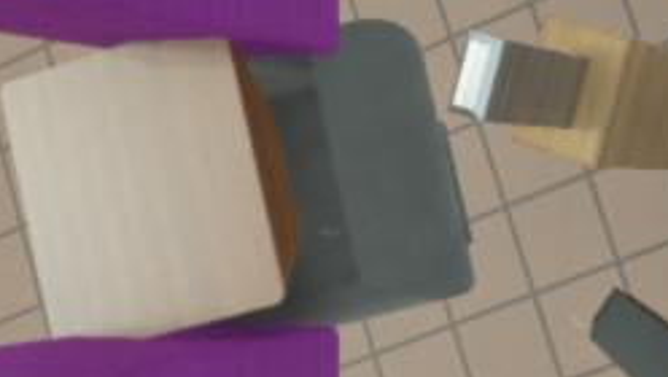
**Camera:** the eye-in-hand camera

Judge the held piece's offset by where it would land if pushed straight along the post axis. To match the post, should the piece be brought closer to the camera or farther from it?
Closer
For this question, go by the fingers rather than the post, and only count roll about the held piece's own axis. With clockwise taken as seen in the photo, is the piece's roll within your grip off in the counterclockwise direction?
Yes
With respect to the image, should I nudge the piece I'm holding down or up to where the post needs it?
up
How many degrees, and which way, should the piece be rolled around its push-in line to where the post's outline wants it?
31° clockwise.
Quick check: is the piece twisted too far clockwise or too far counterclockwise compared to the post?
counterclockwise
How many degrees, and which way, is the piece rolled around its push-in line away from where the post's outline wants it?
31° counterclockwise.
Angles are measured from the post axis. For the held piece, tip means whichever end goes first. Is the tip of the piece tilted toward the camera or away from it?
away
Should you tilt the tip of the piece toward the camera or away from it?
toward
